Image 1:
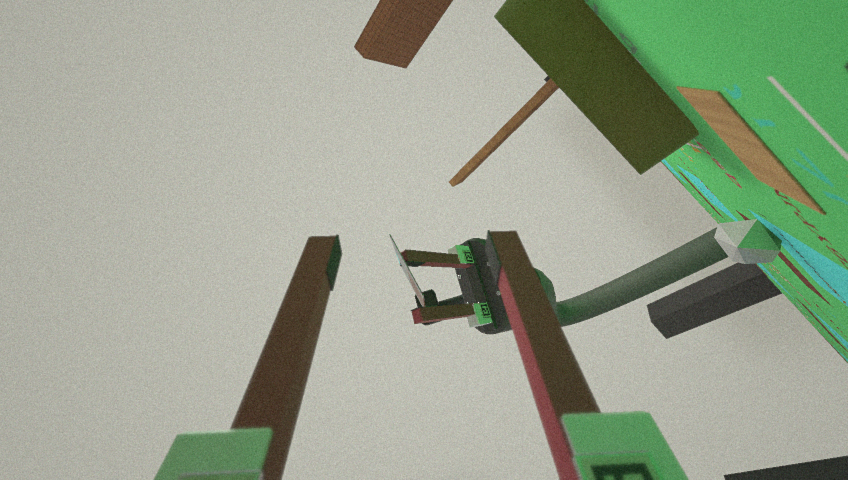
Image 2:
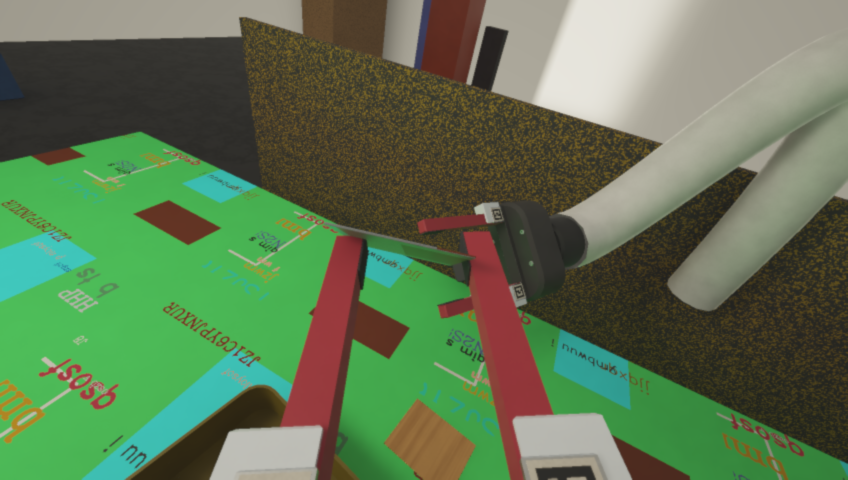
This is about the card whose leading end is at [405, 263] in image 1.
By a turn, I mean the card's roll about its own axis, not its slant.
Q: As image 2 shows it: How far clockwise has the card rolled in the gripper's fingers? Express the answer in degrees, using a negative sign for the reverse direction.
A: 15

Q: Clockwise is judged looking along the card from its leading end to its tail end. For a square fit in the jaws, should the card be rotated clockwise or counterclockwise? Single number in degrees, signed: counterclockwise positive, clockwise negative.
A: -15

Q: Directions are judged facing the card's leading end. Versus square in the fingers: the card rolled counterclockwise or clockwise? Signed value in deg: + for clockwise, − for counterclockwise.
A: -15
